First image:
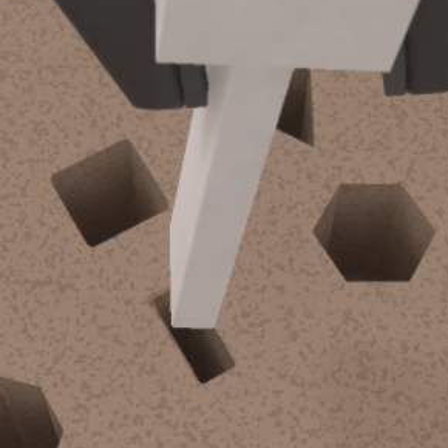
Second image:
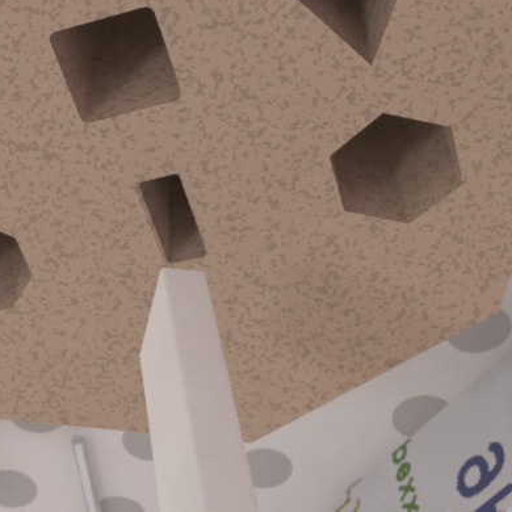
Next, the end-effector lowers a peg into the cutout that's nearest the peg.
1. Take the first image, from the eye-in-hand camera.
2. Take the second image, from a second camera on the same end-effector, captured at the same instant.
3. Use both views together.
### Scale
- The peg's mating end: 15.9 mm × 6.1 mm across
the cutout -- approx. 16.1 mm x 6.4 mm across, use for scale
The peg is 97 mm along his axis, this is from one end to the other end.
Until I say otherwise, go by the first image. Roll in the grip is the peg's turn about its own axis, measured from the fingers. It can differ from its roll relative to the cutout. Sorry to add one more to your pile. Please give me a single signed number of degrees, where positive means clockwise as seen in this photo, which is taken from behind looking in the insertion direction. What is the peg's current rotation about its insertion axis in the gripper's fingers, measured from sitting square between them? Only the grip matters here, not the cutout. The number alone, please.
-2

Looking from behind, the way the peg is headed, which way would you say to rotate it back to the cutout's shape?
Counterclockwise.

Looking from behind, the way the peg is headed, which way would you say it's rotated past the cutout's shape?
Clockwise.

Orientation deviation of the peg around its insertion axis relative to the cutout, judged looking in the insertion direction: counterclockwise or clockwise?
clockwise

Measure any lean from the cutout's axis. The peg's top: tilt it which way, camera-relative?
Toward the camera.

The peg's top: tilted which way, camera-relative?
Away from the camera.

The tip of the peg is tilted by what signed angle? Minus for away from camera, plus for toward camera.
+2°

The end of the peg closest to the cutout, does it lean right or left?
It leans left.

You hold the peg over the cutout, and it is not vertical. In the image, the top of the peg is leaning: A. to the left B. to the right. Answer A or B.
B
